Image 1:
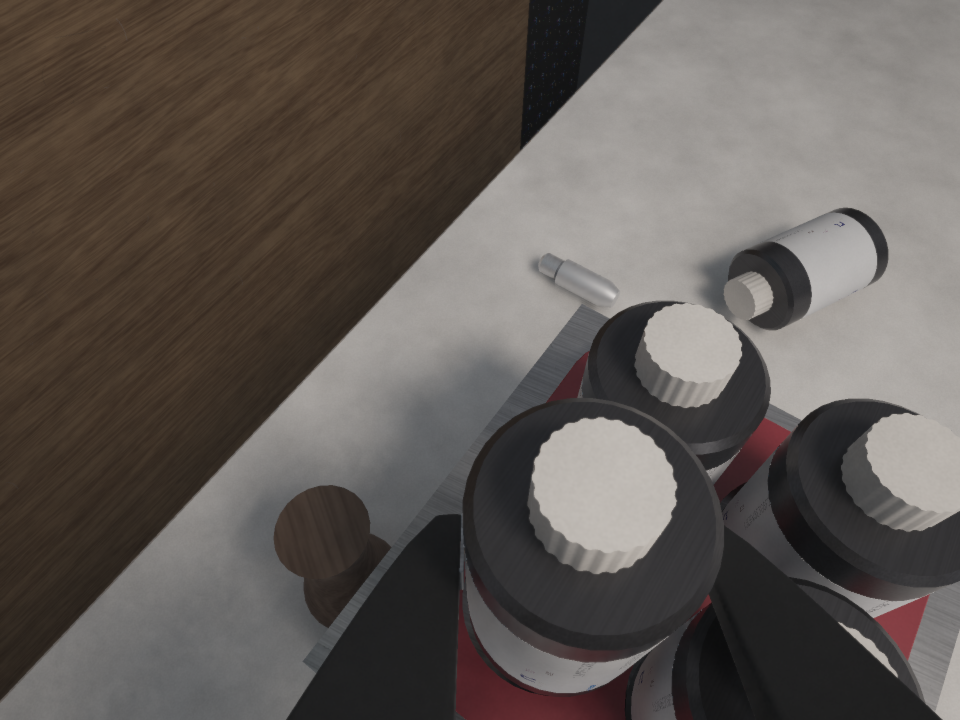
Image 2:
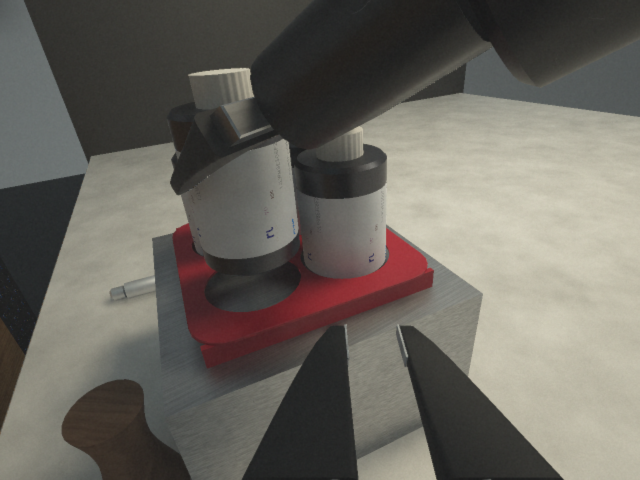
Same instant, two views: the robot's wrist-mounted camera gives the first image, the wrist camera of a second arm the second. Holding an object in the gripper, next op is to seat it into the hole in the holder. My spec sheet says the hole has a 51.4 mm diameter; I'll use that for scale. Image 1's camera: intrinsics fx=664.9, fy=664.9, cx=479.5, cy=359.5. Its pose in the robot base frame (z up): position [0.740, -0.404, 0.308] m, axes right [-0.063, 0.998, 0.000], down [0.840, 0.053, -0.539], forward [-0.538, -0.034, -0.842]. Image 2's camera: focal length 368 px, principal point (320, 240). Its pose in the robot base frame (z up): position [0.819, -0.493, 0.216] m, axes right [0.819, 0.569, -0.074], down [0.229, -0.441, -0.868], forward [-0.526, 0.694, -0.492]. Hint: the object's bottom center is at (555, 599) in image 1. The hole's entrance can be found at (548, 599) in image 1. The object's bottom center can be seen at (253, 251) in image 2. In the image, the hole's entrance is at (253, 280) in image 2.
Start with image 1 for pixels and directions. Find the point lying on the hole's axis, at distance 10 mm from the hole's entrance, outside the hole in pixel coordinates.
(551, 591)

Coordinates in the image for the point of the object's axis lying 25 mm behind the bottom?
(565, 575)

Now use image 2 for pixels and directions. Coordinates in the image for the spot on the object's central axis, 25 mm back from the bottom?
(245, 205)

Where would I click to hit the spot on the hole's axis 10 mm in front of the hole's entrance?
(250, 264)

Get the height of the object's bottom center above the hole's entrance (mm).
19.2 mm

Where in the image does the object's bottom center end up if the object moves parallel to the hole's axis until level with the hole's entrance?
(259, 282)

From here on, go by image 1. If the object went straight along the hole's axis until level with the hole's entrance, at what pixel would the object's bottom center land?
(549, 615)

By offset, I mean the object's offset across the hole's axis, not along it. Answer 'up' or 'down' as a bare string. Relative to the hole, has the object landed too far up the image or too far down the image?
down

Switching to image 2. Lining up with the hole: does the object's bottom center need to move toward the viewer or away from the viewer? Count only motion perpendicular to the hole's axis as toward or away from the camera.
away

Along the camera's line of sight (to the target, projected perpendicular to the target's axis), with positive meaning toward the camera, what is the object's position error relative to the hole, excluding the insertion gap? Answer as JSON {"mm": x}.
{"mm": 3.3}

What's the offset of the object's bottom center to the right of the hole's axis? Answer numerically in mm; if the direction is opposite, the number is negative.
3.1
